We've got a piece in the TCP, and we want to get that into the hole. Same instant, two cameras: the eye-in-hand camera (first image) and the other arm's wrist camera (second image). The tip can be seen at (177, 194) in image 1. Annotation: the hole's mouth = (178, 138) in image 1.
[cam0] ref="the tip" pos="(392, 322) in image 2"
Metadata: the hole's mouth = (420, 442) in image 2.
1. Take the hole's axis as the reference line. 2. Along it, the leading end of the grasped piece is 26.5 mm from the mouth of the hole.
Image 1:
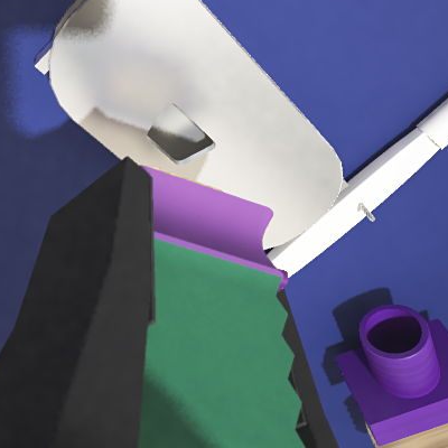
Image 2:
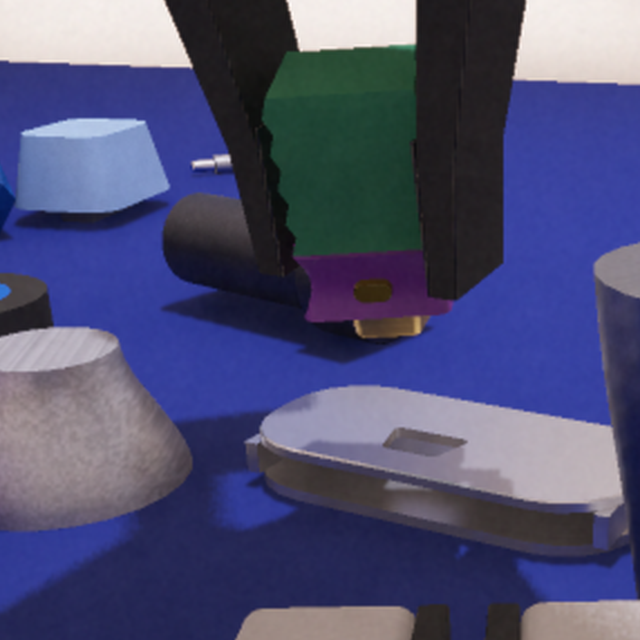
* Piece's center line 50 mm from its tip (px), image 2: (349, 83)
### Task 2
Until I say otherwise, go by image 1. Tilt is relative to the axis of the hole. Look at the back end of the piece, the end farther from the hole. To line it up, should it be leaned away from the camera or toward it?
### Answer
Toward it
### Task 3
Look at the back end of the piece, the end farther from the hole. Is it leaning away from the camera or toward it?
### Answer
Away
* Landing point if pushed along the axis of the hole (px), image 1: (160, 134)
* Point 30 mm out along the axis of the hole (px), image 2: (414, 305)
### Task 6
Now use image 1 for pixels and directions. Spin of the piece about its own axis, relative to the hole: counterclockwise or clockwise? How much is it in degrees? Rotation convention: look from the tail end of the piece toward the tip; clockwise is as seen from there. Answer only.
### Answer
Counterclockwise, 24°
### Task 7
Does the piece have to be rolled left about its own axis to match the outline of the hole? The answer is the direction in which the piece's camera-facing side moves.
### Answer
No
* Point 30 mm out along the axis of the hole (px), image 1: (202, 207)
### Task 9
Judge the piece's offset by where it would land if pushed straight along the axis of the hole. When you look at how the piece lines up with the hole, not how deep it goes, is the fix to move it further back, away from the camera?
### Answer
Yes
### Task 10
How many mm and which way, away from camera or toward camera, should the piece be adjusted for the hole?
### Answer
2.5 mm away from the camera.
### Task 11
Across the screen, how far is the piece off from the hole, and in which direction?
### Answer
4.0 mm to the left
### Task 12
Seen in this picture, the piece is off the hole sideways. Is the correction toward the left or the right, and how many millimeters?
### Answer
Toward the right, 4.0 mm
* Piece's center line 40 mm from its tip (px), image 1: (173, 391)
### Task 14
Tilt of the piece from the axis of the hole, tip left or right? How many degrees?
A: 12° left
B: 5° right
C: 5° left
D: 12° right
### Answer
D
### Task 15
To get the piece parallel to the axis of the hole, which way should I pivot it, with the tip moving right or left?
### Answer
Left
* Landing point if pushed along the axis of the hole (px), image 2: (398, 443)
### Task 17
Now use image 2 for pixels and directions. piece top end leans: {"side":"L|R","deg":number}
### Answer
{"side":"L","deg":6}
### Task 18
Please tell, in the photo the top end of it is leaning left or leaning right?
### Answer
left
